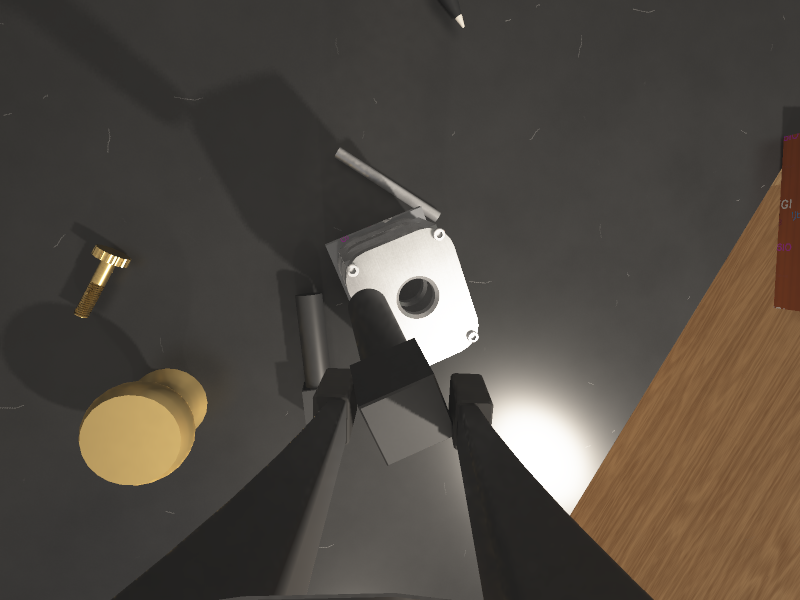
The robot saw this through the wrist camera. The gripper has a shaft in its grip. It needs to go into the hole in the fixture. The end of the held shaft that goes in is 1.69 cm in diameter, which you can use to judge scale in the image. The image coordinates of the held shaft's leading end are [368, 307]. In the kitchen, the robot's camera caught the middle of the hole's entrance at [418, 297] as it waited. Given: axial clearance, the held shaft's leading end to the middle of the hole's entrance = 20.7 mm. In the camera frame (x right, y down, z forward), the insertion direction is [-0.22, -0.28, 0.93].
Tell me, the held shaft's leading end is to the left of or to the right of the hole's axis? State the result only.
Left
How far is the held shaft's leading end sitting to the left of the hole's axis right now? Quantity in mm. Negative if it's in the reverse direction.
28
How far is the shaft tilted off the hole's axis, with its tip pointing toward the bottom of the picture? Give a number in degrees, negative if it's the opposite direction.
-4
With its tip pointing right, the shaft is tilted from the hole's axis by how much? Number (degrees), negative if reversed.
1
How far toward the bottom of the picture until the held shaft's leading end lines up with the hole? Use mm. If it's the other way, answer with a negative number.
3
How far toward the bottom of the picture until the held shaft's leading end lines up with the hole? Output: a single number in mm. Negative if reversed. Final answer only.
3
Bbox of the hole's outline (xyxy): [399, 279, 436, 315]
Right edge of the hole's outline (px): [436, 296]
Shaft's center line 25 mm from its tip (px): [376, 331]
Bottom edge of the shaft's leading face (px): [368, 325]
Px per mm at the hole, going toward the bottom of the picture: 2.0
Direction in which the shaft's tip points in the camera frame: [-0.20, -0.35, 0.92]
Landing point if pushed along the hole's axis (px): [361, 294]
